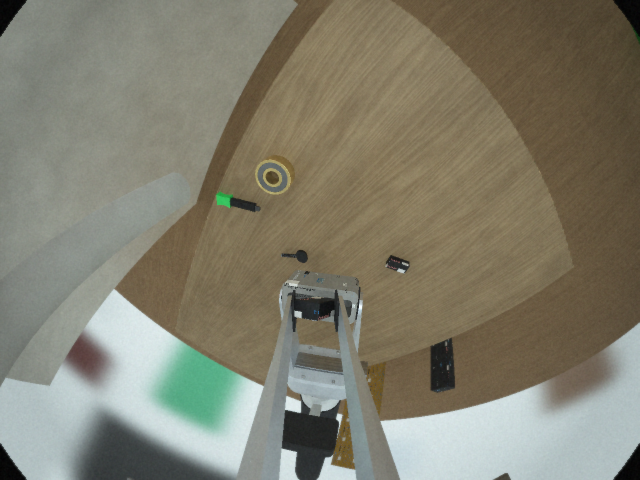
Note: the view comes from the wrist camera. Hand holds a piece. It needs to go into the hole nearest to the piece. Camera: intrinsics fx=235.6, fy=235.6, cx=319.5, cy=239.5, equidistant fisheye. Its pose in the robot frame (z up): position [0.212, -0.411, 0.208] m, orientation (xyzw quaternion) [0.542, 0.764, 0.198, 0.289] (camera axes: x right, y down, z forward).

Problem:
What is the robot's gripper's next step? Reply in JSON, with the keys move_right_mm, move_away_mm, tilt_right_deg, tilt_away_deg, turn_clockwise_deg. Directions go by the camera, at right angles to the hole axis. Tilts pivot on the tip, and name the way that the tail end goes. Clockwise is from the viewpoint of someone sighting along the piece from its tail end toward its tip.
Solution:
{"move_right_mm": 7.1, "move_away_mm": 4.1, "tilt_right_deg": 20, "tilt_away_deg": 18, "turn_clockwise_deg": 6}
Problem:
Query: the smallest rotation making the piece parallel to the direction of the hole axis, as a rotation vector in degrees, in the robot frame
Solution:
[-21, 14, -9]
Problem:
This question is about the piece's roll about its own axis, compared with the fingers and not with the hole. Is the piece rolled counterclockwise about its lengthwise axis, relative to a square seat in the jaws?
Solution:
No
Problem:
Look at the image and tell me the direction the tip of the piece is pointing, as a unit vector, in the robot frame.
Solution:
[0.59, 0.45, -0.67]
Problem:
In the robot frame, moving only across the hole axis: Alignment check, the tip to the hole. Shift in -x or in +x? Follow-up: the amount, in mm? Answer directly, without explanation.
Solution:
2.6 mm +x
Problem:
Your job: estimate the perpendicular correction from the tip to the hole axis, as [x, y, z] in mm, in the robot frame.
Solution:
[2.6, 7.5, 1.9]
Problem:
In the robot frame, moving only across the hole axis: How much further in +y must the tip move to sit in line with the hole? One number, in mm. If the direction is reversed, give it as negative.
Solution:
7.5
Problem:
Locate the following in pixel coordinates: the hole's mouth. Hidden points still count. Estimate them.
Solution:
[337, 308]
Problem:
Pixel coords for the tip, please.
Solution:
[327, 305]
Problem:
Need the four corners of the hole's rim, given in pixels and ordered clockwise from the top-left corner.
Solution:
[323, 297], [352, 300], [350, 318], [321, 314]
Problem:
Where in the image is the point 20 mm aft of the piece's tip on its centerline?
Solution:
[313, 308]
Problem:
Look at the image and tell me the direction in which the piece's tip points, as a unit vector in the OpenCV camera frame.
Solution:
[0.43, 0.16, 0.89]
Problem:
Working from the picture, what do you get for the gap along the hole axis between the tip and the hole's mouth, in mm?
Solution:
6.9
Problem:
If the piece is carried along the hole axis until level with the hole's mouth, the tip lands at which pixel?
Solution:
[328, 300]
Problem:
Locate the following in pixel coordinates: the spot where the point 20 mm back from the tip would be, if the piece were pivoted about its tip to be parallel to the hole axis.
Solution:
[322, 320]
